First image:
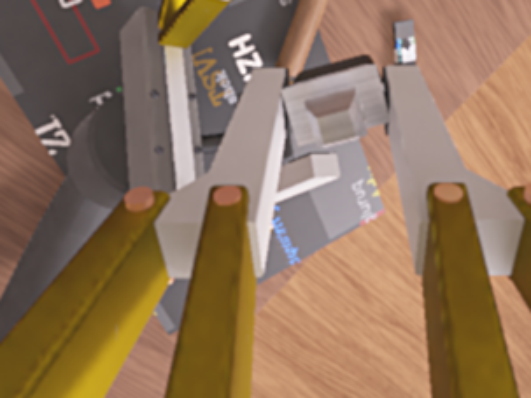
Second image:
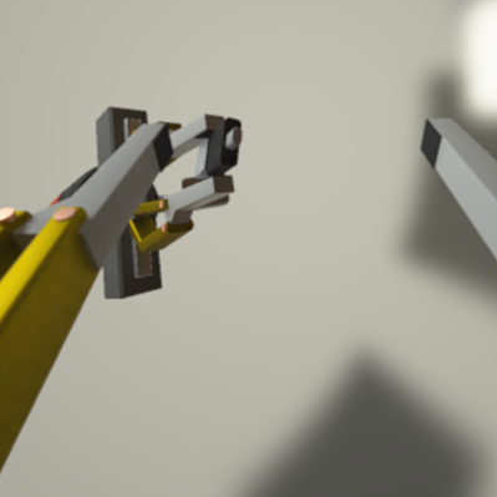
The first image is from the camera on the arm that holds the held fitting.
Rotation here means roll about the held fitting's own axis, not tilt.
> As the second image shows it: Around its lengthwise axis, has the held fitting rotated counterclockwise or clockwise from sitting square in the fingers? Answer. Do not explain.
Clockwise

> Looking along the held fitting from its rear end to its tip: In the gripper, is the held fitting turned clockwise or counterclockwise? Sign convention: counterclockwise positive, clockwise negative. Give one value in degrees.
14

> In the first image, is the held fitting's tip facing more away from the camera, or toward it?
Away
